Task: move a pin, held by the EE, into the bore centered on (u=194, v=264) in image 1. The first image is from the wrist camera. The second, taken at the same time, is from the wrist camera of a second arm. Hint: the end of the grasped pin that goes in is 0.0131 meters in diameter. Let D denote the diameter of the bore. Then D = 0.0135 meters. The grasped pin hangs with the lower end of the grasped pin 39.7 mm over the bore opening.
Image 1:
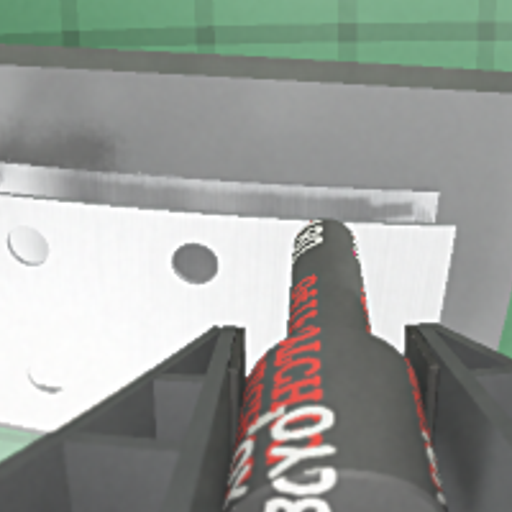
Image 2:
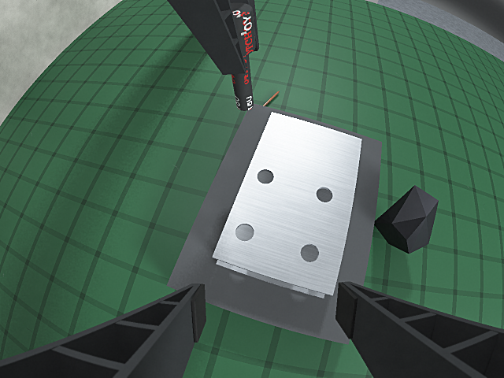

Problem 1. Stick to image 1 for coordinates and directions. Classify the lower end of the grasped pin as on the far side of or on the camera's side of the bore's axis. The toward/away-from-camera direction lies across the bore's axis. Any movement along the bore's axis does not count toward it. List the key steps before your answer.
Image 1: tip at (325, 248), bore at (194, 264)
Image 2: tip at (245, 104), bore at (265, 176)
Let g be the gap along the axis, d the offset away from image 1's camera, and s the offset to the right in image 1
s ≈ 29.4 mm
In image 1 it looks -10.3 mm out along the axis: 0.51 g + 0.85 d - 0.13 s = -10.3
In image 2 it looks 52.6 mm out along the axis: 0.51 g - 0.26 d + 0.82 s = 52.6
Solving: g = 39.8 mm, d = -31.5 mm
Answer: Camera's side
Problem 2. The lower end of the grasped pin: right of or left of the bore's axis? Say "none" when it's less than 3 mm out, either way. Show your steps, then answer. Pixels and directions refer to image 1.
Tip at (325, 248), bore at (194, 264)
Gap along the axis ≈ 39.7 mm
Pushed straight in, it lands at (320, 175)
Its miss has a component of 111.2 px right
Scale that way ≈ 3.78 px/mm
Offset = 111.2 / 3.78 = 29.4 mm
Answer: Right
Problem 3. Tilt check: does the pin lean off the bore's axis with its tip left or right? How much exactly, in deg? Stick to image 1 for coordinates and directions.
2 deg right
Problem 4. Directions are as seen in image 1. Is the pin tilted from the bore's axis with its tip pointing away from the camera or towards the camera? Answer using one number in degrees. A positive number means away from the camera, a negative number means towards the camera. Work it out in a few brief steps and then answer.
Tip at (325, 248)
50 mm back along its center line: (331, 393)
If it were straight, that would be at (335, 416)
The difference has a component of 22.5 px towards the camera
At about 5.51 px/mm, that's 22.5 / 5.51 = 4.1 mm
Its tail end leans asin(4.1 / 50) = 5° that way, so its tip points away from the camera
Answer: +5
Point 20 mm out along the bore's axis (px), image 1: (183, 302)
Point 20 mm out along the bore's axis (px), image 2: (266, 162)
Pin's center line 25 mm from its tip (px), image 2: (241, 79)
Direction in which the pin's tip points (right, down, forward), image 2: [0.07, 0.47, 0.88]
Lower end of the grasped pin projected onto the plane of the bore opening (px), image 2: (245, 137)
